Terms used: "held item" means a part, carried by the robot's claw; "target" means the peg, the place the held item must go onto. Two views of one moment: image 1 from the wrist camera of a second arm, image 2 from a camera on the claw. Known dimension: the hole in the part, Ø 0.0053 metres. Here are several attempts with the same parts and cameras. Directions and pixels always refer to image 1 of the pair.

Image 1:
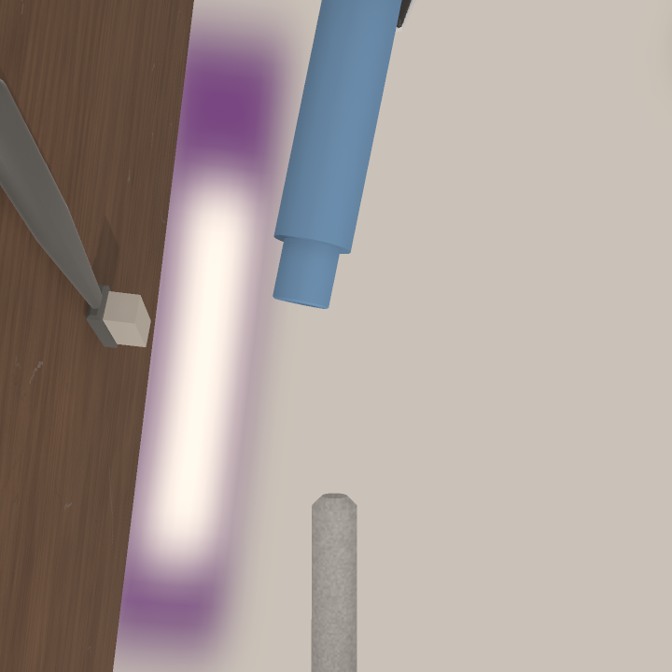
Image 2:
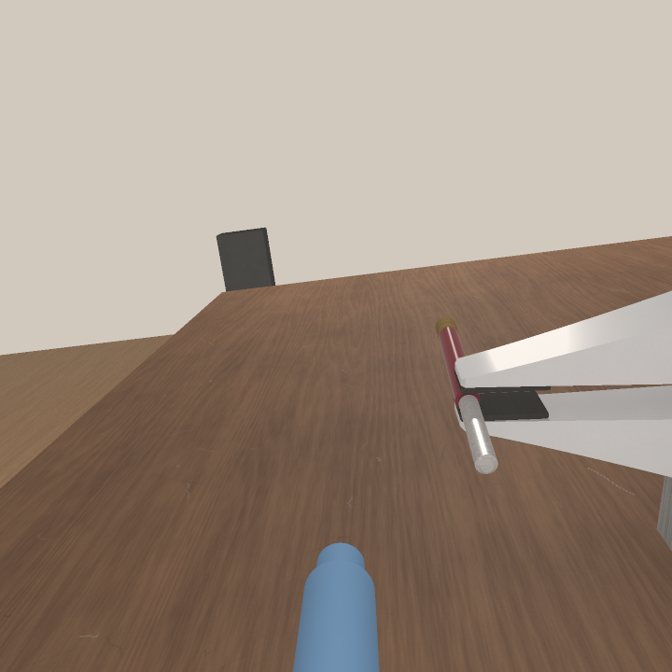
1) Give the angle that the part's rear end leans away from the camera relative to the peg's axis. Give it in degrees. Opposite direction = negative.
-2.3
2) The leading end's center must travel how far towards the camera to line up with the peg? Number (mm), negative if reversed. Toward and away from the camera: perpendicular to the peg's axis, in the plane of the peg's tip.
32.0
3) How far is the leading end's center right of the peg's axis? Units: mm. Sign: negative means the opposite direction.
-4.6
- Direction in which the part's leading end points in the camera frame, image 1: [-0.20, 0.98, 0.00]

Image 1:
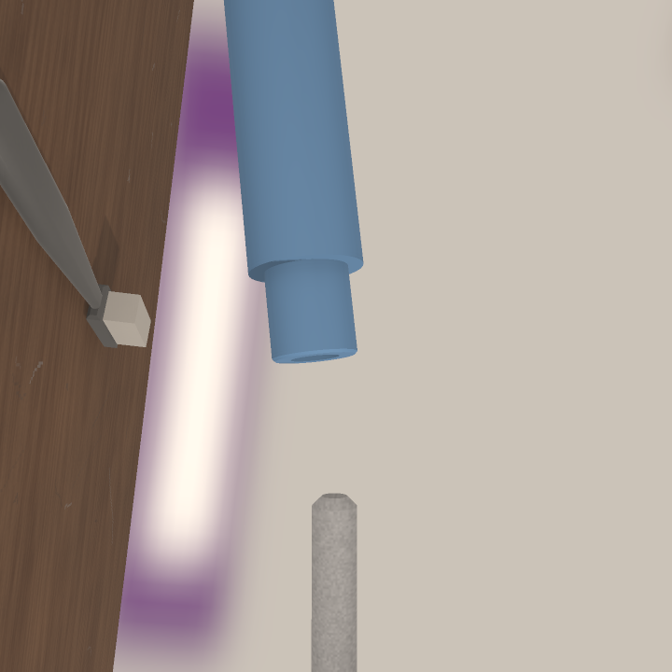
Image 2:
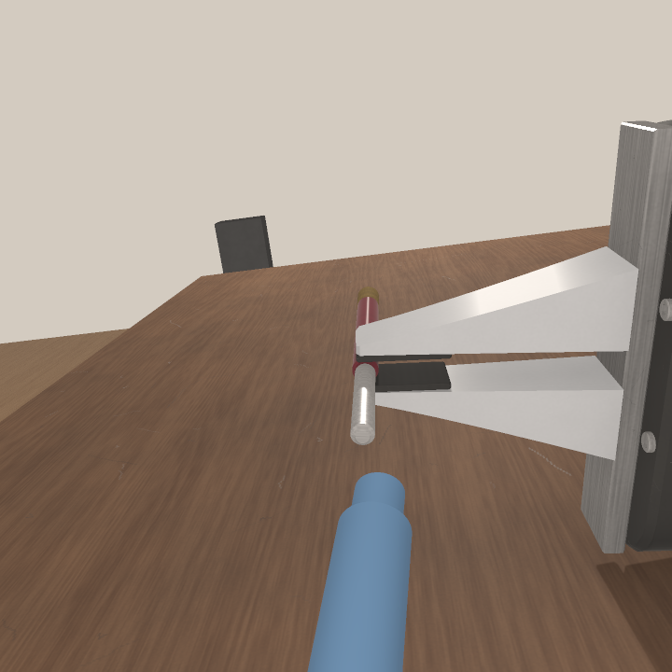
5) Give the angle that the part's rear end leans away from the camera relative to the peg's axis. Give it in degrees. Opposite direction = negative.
5.8
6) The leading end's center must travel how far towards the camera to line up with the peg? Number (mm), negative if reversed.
-3.4
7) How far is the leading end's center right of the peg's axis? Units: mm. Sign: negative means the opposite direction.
-2.2
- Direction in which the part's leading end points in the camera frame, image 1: [0.10, 0.99, -0.13]

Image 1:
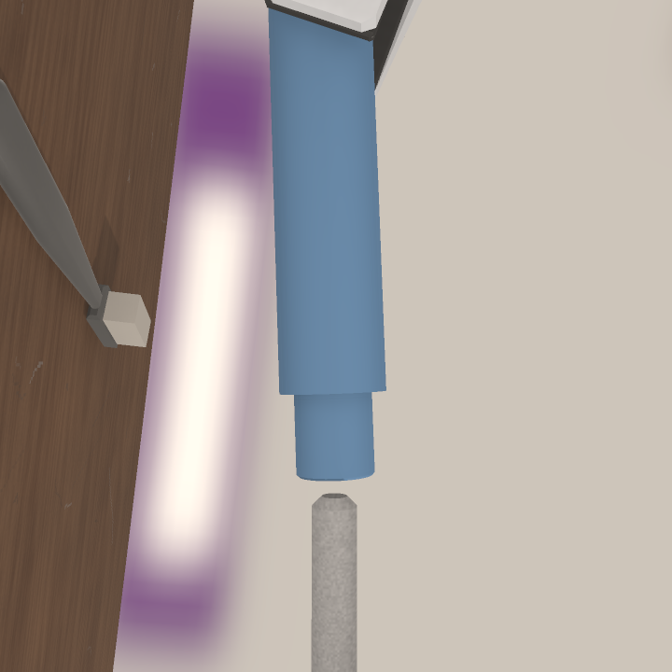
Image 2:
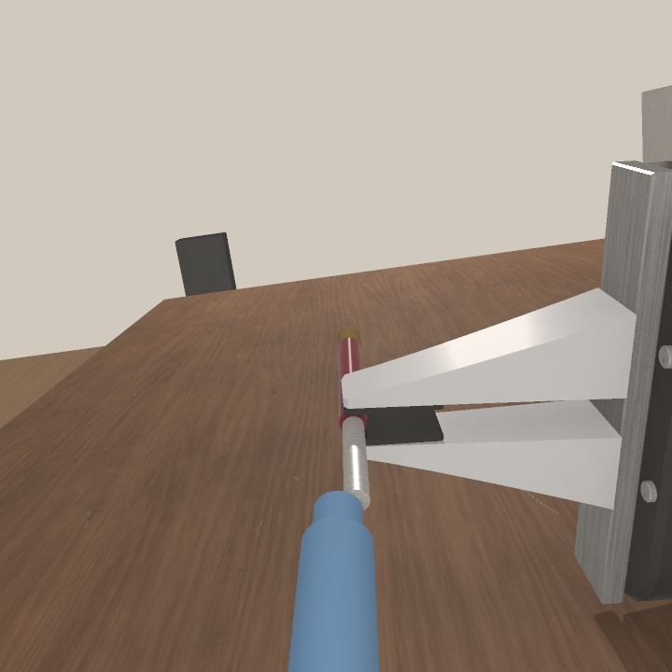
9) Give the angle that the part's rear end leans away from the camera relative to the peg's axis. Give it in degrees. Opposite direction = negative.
1.4
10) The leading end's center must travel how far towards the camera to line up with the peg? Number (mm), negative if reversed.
3.6
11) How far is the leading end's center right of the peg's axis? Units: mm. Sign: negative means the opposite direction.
0.1
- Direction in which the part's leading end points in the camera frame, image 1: [0.03, 1.00, -0.06]
